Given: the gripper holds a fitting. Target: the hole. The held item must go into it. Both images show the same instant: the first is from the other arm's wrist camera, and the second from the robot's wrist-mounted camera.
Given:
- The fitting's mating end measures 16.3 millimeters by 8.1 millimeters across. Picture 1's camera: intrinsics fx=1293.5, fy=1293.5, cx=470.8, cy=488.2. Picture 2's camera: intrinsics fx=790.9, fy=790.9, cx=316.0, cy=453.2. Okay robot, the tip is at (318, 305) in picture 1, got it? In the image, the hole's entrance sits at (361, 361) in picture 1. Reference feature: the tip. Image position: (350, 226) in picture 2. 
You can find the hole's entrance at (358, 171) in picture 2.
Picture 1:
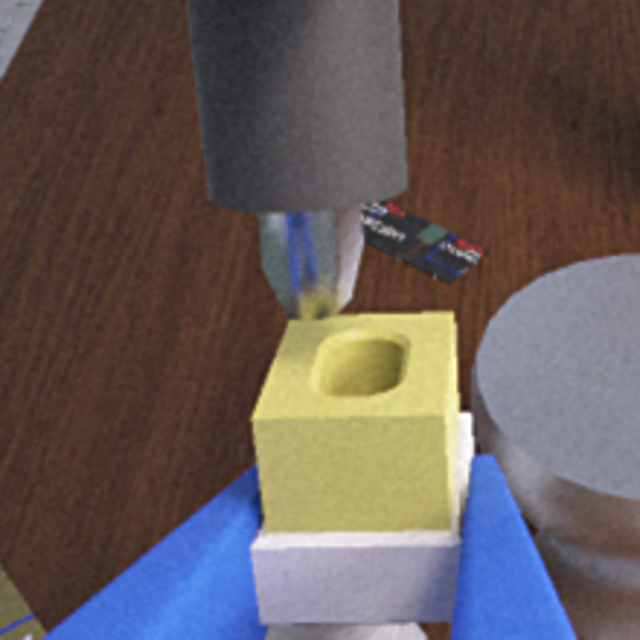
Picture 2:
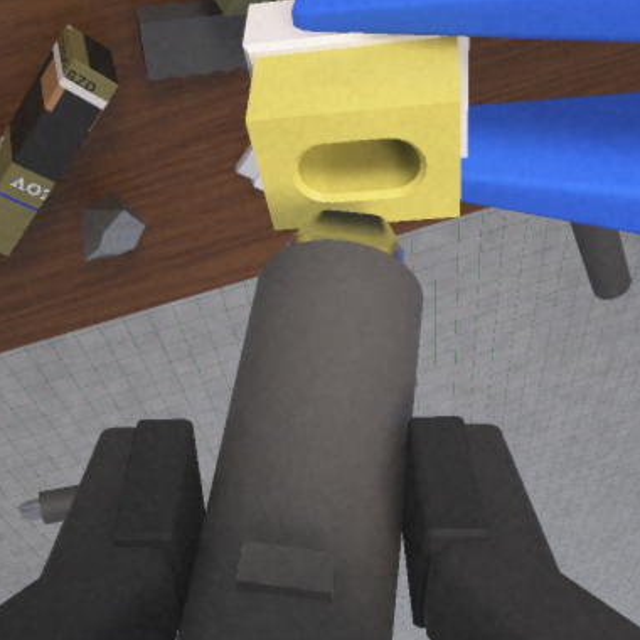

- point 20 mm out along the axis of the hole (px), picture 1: (346, 175)
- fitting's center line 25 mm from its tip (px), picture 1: (298, 57)
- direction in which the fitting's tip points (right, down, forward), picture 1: [0.03, 0.91, 0.41]
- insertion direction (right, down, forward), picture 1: [0.03, 0.87, 0.48]
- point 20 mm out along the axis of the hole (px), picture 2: (353, 284)
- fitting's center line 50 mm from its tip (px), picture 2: (296, 569)
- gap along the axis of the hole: 6 mm
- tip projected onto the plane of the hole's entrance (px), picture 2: (352, 196)
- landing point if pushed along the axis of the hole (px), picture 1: (323, 356)
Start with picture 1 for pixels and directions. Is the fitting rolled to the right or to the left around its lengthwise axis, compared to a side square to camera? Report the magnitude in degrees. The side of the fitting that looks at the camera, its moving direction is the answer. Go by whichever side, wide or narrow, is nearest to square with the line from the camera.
left, 17°
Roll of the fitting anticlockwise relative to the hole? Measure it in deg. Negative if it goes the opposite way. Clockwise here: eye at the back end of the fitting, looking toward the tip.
-9
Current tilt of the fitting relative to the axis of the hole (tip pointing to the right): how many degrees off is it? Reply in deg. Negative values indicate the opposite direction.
-1
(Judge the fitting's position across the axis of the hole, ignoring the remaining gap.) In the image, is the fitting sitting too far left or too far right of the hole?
Left
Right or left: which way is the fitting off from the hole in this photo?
It's off to the left.
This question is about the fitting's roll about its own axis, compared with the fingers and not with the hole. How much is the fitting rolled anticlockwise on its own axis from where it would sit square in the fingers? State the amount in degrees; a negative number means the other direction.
0
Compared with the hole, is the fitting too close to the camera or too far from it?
Too far
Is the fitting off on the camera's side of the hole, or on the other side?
the other side
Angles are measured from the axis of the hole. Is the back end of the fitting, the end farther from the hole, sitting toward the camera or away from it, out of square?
Away from it
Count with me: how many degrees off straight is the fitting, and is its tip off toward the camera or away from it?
5 degrees, toward the camera.
